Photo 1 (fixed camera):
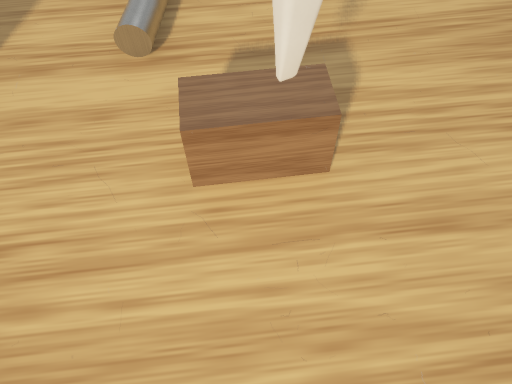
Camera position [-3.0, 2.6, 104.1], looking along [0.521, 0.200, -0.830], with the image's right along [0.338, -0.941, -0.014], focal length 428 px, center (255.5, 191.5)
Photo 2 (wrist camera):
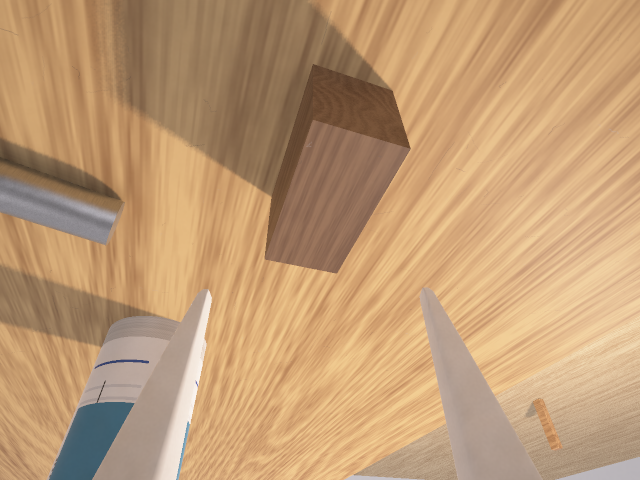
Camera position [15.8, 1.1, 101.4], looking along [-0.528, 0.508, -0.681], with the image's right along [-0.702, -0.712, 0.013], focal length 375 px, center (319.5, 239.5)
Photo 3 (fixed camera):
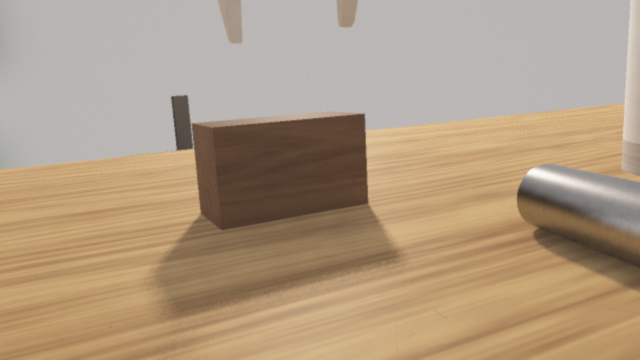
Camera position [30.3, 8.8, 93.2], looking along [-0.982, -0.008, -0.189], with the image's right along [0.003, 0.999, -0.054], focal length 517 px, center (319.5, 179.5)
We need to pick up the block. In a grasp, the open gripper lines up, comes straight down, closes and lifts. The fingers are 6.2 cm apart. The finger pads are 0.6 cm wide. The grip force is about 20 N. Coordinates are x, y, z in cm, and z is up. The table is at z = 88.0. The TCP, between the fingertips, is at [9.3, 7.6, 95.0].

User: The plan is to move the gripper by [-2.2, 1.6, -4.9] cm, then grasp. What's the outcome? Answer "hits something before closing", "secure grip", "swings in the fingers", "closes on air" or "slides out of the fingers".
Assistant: slides out of the fingers

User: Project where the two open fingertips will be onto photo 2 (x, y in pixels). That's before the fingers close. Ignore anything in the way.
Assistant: [253, 235] and [395, 234]

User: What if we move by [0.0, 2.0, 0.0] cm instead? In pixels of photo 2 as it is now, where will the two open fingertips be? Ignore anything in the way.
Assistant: [175, 320] and [369, 318]

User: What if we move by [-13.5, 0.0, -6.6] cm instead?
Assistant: [422, 293] and [524, 292]

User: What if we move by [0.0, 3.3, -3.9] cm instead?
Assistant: [182, 249] and [333, 248]

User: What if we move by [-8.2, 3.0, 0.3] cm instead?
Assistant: [329, 402] and [468, 400]

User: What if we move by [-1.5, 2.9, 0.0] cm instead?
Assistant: [201, 344] and [376, 342]

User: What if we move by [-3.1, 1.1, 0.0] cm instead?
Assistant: [268, 342] and [443, 341]

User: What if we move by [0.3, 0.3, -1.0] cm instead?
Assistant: [202, 267] and [400, 265]
